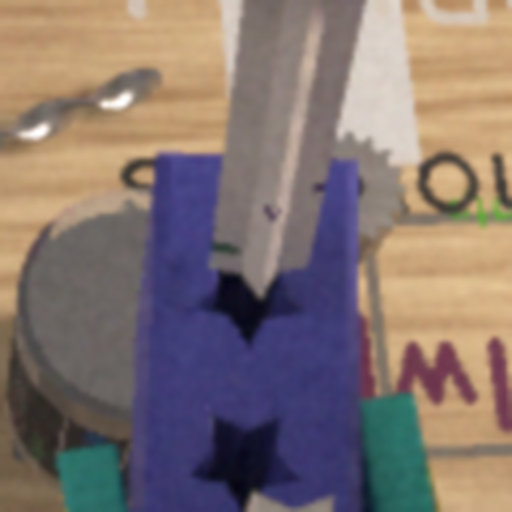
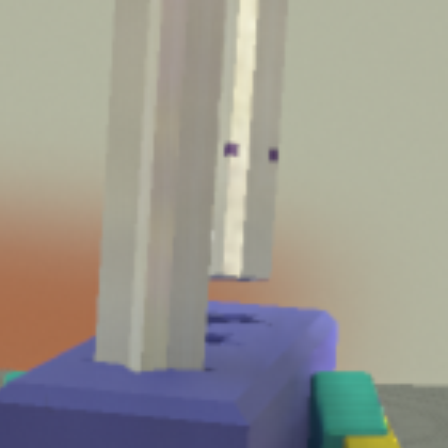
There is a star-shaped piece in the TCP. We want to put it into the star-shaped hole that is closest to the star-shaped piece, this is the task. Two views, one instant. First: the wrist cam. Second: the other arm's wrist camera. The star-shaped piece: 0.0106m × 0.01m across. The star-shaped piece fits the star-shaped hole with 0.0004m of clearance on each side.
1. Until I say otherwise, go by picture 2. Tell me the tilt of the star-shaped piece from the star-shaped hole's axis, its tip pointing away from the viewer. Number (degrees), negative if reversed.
-9
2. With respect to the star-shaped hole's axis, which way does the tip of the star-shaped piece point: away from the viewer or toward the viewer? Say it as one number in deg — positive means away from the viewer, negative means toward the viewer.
-9
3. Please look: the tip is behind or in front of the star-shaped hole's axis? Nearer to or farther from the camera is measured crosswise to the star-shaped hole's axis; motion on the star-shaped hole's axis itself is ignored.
Behind
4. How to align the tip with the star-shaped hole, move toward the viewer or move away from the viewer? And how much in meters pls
Toward, 0.0025 m
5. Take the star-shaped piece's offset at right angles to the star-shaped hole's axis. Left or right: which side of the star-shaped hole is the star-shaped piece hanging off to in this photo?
right
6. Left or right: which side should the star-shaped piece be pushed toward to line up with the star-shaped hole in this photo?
left
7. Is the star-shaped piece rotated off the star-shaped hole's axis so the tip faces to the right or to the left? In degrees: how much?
0°
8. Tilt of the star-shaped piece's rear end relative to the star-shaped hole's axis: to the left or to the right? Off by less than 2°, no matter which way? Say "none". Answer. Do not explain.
none
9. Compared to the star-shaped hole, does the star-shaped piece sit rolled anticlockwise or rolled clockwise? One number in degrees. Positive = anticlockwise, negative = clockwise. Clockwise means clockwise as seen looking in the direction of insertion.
3
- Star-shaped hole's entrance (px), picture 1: (248, 292)
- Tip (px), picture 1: (257, 254)
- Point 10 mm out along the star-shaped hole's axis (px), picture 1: (259, 254)
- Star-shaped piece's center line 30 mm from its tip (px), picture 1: (288, 72)
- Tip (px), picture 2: (227, 278)
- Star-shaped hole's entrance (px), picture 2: (217, 317)
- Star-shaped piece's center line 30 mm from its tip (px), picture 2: (243, 27)
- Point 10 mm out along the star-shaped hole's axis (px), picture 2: (223, 232)
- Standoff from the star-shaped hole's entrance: 0.0043 m
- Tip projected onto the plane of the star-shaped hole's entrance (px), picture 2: (224, 315)
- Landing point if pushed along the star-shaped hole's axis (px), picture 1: (252, 271)
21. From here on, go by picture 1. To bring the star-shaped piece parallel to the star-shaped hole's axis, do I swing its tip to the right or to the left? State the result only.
Left
